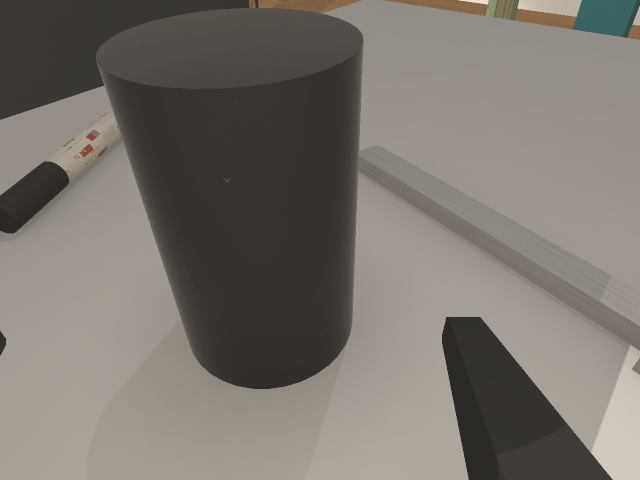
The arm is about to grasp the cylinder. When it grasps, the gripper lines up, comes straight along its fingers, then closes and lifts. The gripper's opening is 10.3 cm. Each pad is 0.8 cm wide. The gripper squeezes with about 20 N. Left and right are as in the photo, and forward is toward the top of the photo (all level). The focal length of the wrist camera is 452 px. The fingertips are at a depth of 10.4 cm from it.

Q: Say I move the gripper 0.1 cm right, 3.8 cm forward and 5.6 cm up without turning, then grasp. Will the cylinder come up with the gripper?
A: No.
